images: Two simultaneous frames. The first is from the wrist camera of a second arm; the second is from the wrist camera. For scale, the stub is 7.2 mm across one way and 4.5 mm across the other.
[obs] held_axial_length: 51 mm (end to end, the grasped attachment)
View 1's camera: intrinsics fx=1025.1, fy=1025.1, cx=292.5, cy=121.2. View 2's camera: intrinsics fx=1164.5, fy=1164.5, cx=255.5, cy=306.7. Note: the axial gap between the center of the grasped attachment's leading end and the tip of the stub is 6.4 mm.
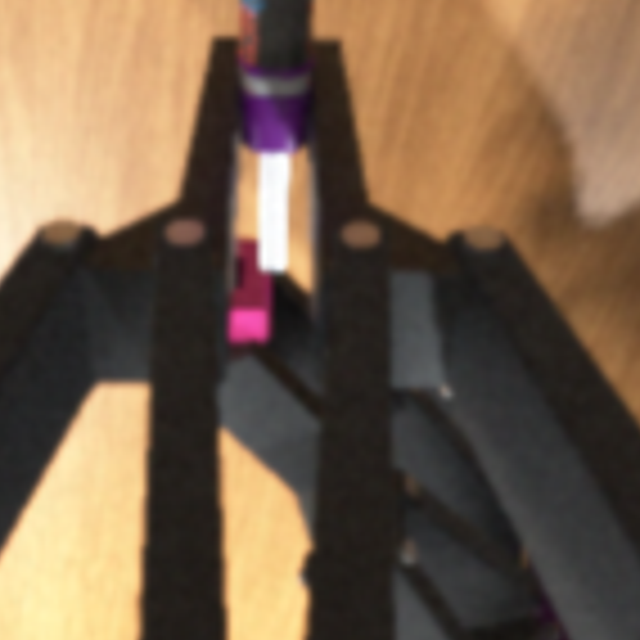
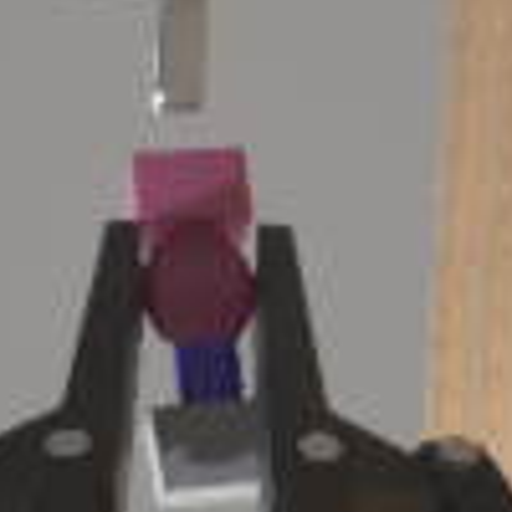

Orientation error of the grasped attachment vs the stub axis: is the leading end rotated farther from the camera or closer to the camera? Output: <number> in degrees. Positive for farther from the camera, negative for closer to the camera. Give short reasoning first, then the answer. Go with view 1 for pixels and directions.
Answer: Leading end at (231, 272)
20 mm back along its center line: (234, 325)
If it were straight, that would be at (233, 335)
The difference has a component of 9.9 px farther from the camera
At about 3.83 px/mm, that's 9.9 / 3.83 = 2.6 mm
Its tail end leans asin(2.6 / 20) = 7° that way, so its leading end points closer to the camera
Answer: -7

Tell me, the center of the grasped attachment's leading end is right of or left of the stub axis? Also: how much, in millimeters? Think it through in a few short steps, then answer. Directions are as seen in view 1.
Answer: Leading end at (231, 272), stub at (272, 256)
Gap along the axis ≈ 6.4 mm
Pushed straight on, it lands at (231, 249)
Its miss has a component of 41.5 px left
Scale that way ≈ 5.21 px/mm
Offset = 41.5 / 5.21 = 8.0 mm
Answer: Left, 8.0 mm

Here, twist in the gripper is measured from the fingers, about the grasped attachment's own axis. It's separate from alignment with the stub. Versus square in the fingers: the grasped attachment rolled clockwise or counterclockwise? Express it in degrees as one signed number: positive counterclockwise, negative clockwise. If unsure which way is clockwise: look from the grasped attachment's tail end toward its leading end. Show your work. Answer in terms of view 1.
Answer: Across its leading end, its midline runs from (194, 271) to (268, 272)
Square in the fingers, that would run from (195, 268) to (268, 275)
So it's rolled about 5° clockwise
Answer: -5

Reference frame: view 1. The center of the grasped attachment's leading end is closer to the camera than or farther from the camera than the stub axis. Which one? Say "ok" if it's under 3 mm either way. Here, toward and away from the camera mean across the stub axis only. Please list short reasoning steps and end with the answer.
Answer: View 1: leading end at (231, 272), stub at (272, 256)
View 2: leading end at (184, 169), stub at (179, 106)
Let g be the gap along the axis, d the offset away from view 1's camera, and s the offset to the right in view 1
s ≈ -8.0 mm
In view 1 it looks 3.1 mm out along the axis: 0.67 g - 0.74 d - 0.02 s = 3.1
In view 2 it looks 9.6 mm out along the axis: 0.87 g + 0.05 d - 0.48 s = 9.6
Solving: g = 6.5 mm, d = 1.9 mm
Answer: ok
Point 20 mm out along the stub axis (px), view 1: (271, 322)
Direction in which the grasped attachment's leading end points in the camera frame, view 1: [0.02, -0.67, -0.74]
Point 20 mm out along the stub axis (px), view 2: (176, 229)
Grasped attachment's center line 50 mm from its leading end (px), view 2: (221, 489)
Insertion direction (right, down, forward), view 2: [0.00, -0.94, 0.33]
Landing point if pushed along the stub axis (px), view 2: (185, 132)
